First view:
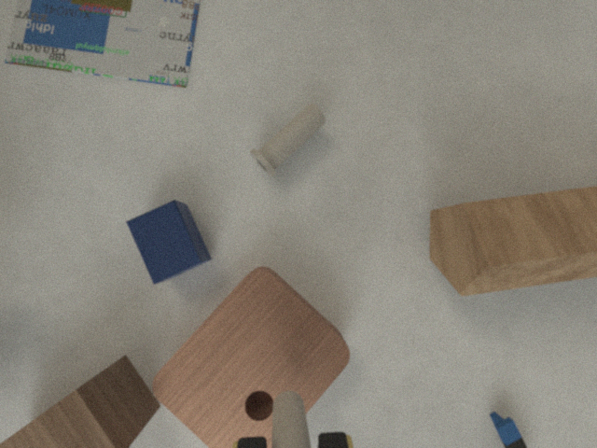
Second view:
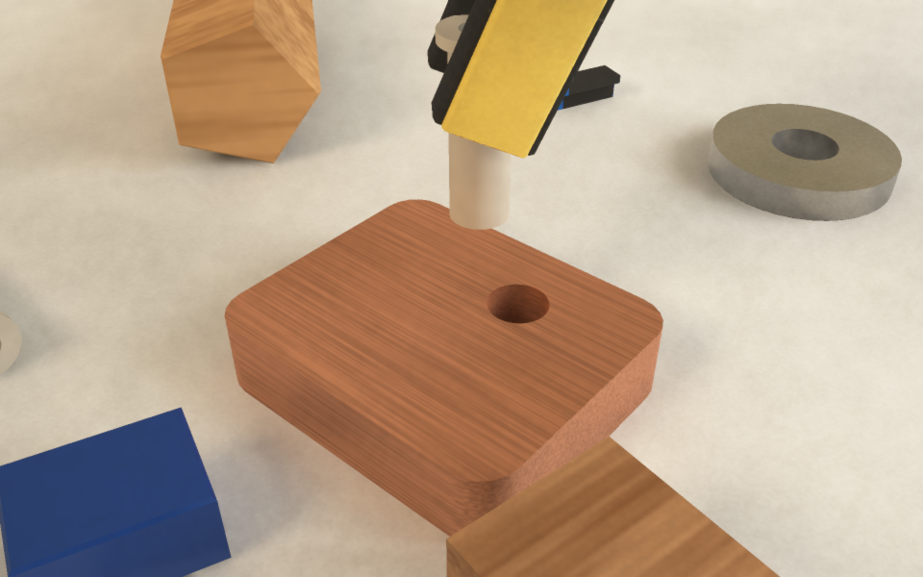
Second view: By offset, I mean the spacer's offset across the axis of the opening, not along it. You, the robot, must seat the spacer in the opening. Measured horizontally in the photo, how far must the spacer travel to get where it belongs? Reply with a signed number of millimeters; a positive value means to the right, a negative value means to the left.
+7.3 mm
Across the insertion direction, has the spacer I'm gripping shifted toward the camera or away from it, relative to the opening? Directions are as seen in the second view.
It has shifted away from the camera.
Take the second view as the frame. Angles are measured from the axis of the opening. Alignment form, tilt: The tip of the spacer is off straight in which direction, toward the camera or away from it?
The tip is off straight by 2° toward the camera.
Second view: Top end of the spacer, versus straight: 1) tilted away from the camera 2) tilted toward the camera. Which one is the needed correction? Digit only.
2
